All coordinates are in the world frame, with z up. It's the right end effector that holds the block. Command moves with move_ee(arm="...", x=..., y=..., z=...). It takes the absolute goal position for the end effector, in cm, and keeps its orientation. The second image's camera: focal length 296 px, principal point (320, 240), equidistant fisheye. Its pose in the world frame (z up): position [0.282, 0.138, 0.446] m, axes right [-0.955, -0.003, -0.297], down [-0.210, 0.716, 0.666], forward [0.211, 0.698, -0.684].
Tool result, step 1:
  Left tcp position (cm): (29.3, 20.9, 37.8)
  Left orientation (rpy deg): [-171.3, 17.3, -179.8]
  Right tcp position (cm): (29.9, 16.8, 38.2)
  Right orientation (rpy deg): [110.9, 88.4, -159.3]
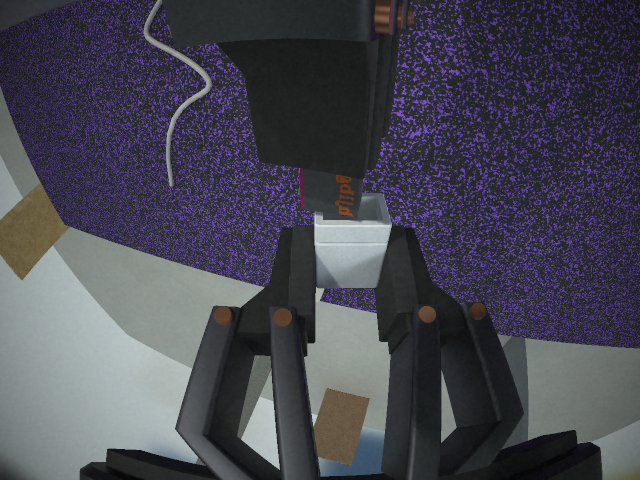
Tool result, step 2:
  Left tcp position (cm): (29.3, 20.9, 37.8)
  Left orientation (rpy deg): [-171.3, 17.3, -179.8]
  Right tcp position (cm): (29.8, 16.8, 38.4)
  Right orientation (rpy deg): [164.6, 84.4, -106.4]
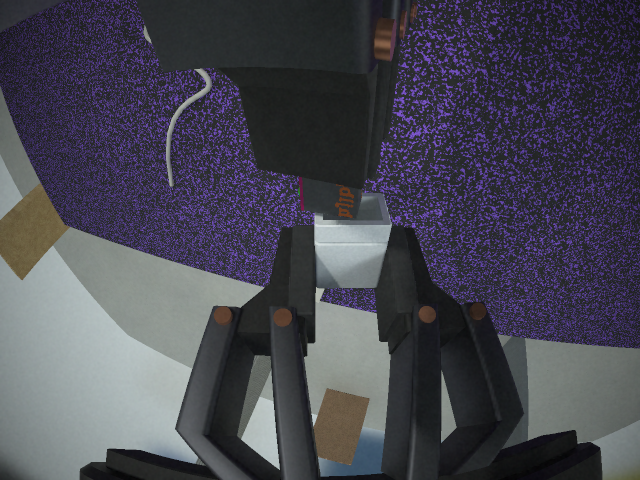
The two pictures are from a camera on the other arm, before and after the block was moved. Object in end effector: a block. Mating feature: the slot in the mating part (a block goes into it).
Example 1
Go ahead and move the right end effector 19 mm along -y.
move_ee(arm="right", x=29.8, y=14.9, z=38.4)
